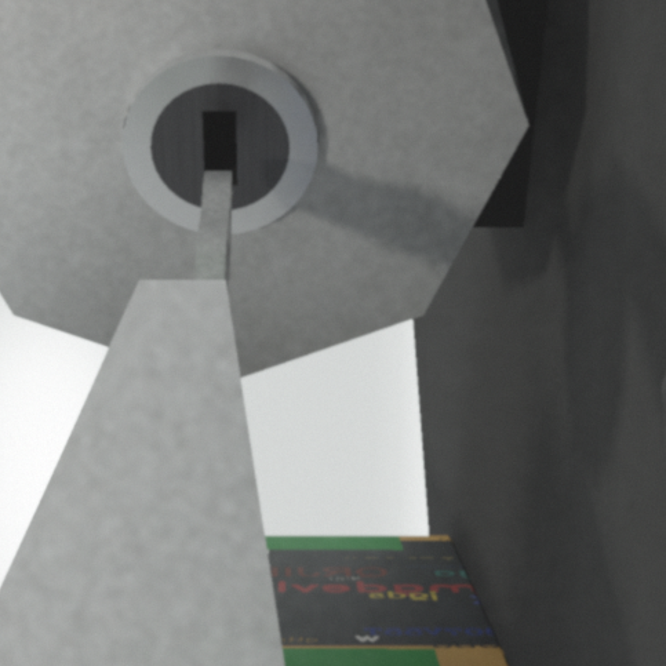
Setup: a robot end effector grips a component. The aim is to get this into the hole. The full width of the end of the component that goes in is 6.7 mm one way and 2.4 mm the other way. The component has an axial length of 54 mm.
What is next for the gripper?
It's lined up and straight, so push it straight in.
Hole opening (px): (220, 148)
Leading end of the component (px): (218, 181)
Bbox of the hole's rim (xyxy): [202, 110, 237, 185]
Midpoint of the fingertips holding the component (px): (192, 475)
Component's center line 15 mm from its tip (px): (212, 271)
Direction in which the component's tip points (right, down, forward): [0.01, -0.65, 0.76]
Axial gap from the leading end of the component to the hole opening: 6 mm
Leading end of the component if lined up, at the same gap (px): (217, 183)
